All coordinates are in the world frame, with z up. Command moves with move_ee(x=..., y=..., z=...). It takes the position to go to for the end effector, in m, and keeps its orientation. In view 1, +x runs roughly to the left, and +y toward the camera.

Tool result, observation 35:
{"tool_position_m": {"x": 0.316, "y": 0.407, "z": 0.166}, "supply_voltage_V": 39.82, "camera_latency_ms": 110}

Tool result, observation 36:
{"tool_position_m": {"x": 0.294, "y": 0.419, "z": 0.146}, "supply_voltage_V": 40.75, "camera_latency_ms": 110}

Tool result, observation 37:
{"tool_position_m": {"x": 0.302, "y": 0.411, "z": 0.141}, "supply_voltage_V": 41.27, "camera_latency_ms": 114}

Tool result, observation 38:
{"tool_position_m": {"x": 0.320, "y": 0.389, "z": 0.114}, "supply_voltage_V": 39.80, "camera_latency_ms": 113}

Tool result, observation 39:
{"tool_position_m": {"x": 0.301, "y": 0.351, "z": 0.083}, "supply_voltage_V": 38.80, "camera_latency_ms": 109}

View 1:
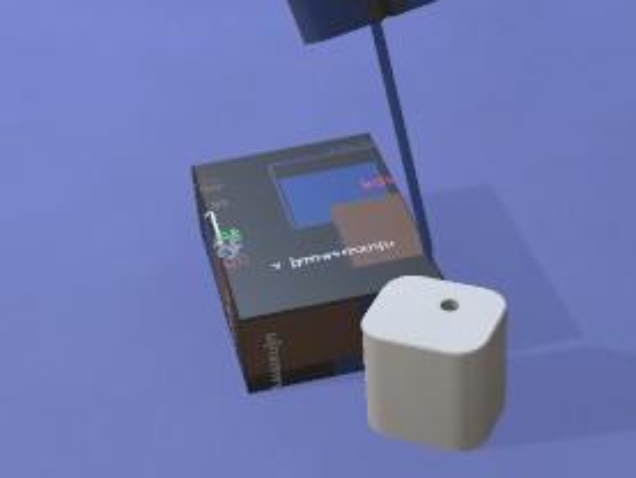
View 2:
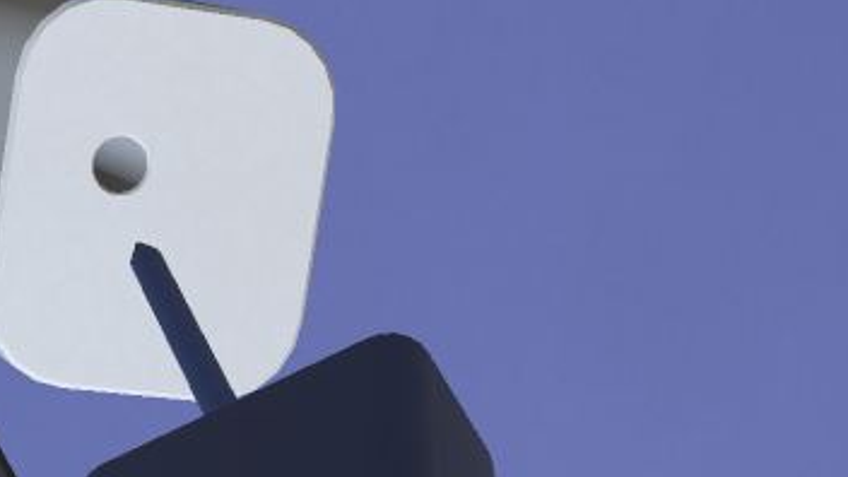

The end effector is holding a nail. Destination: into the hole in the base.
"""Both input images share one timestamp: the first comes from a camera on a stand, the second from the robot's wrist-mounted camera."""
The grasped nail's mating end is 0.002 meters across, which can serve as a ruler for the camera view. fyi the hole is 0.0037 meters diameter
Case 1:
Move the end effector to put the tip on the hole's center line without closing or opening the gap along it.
move_ee(x=0.298, y=0.353, z=0.083)

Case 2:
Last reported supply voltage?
38.80 V

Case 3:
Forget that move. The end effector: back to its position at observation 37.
move_ee(x=0.302, y=0.411, z=0.141)
